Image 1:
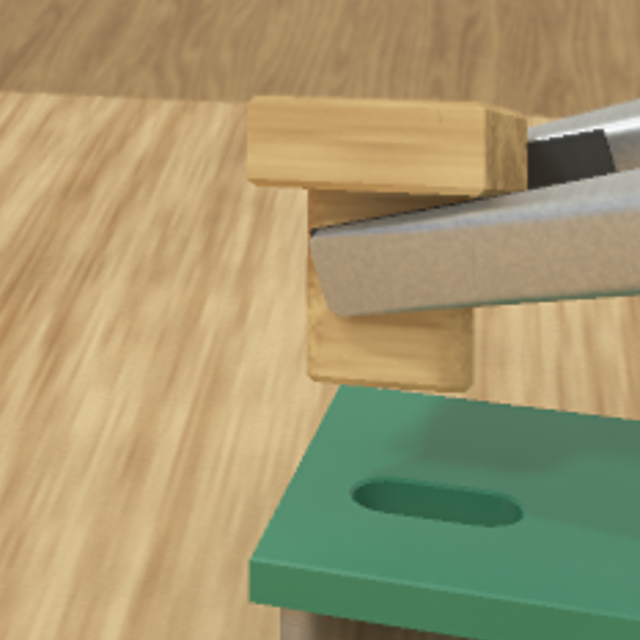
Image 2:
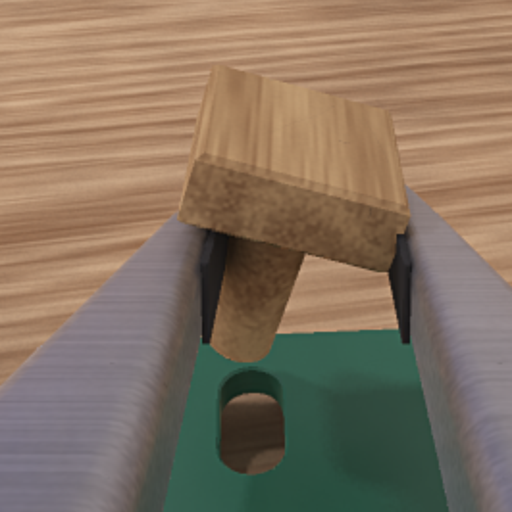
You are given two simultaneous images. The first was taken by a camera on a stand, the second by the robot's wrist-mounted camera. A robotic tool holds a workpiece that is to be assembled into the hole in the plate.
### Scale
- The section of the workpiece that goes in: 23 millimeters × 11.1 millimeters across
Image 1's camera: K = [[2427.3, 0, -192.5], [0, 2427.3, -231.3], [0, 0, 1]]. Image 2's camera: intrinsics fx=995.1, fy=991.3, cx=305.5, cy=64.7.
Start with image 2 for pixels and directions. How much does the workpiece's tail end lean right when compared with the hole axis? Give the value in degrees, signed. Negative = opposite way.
+17
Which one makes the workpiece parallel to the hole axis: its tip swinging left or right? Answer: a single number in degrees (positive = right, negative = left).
+17
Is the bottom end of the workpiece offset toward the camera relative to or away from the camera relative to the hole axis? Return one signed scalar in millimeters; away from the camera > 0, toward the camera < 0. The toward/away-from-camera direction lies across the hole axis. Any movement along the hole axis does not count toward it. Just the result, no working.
+6.5
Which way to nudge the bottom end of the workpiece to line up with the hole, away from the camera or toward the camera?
toward
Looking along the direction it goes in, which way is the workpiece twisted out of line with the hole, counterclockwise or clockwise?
It's twisted 3° clockwise out of line.
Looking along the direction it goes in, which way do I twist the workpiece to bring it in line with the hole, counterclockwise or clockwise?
Twist it 3° counterclockwise.
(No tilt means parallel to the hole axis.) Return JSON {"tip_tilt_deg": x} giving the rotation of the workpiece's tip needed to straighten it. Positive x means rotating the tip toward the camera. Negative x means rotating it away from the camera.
{"tip_tilt_deg": -2}
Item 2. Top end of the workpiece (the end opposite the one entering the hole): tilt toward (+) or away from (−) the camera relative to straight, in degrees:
-2°
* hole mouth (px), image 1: (437, 501)
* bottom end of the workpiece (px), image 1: (388, 386)
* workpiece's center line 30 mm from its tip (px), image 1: (390, 167)
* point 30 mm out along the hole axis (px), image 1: (438, 294)
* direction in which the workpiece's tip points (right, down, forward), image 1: [-0.05, 0.99, -0.16]
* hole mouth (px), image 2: (251, 417)
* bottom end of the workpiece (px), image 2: (238, 319)
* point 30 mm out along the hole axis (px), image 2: (247, 283)
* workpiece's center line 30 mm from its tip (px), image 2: (289, 176)
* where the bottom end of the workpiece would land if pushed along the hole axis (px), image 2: (241, 389)
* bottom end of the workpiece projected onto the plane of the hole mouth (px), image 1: (388, 499)
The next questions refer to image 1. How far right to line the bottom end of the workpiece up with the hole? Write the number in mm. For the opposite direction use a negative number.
+6.6
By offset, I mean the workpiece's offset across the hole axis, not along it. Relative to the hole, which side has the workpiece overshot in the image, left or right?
Left
